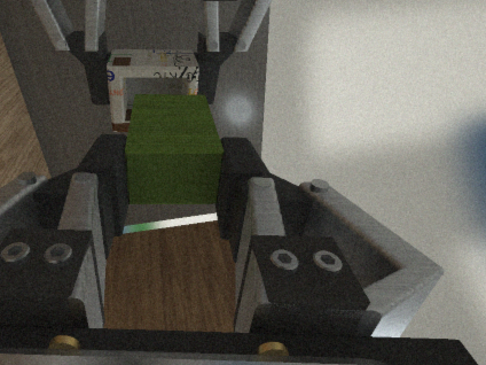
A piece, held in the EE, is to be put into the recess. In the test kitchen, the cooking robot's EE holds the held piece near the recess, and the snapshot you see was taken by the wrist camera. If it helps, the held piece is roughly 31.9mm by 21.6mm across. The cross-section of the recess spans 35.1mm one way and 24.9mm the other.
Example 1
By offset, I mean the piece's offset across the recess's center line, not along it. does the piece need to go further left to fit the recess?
yes
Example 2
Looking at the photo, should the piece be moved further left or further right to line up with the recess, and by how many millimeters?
Further left, 6.6 mm
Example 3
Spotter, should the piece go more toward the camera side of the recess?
No
